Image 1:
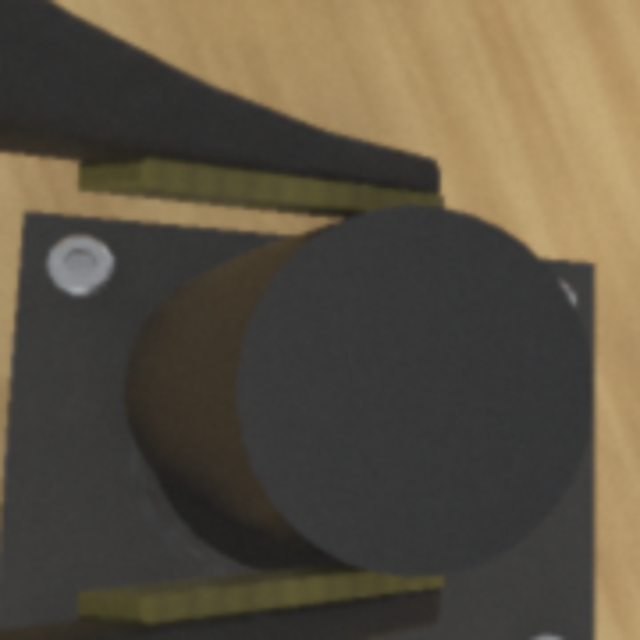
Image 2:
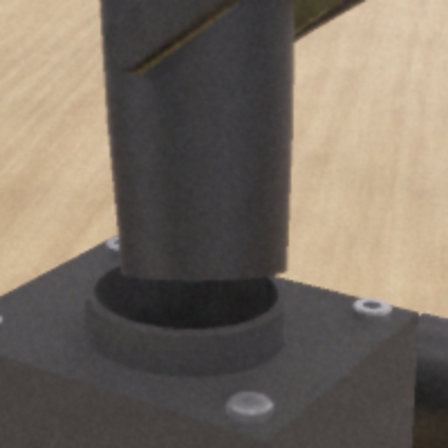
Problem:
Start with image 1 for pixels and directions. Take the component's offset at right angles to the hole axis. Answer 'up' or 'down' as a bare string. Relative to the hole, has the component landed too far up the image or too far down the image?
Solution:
up

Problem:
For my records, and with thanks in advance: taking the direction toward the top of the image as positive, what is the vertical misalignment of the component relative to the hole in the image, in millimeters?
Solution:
+2.7 mm

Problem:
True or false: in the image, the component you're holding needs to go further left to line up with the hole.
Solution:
False

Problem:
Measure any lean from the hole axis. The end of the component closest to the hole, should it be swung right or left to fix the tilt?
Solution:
It should be swung right.

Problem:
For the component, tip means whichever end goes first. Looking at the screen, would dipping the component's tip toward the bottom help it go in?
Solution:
Yes

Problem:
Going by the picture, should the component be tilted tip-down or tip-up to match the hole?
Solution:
tip-down
